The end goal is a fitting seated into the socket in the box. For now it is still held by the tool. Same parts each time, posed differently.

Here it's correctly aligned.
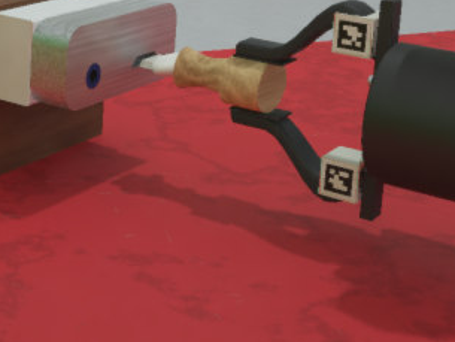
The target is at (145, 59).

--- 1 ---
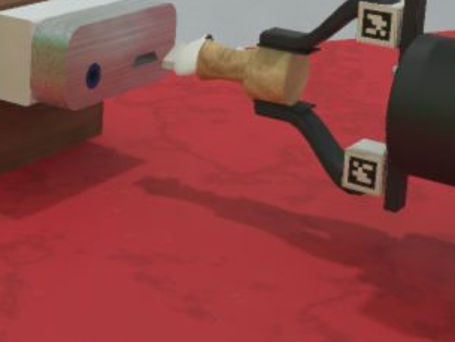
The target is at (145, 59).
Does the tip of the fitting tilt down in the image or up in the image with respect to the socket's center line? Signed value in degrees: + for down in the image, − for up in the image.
1

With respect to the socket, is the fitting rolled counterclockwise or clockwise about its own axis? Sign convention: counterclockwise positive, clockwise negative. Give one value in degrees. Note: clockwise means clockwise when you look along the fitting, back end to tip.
24

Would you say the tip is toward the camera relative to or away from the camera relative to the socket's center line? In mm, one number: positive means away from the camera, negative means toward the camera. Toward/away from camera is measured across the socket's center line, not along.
3.7

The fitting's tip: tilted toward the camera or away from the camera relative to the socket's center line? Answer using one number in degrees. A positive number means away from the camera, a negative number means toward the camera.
-1

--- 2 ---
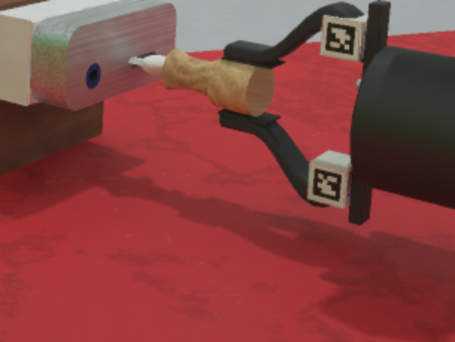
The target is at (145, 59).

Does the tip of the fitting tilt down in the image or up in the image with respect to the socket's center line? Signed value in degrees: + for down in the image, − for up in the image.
-1

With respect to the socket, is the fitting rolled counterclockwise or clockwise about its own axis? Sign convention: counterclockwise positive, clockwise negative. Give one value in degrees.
-14

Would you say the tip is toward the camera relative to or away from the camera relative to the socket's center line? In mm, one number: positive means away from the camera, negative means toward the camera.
-6.2

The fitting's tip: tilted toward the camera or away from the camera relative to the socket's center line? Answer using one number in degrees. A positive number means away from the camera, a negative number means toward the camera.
0

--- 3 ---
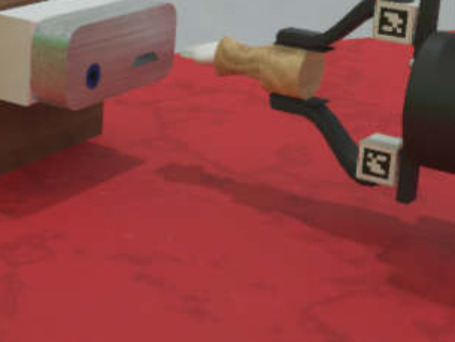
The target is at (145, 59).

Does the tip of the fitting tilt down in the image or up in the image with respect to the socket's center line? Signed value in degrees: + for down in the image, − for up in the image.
0

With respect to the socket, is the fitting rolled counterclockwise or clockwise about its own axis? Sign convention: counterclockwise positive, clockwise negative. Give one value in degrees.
2

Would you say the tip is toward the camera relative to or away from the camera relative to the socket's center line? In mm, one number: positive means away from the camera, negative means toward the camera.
25.2

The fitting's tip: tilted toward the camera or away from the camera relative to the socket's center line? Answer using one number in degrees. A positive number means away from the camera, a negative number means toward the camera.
0
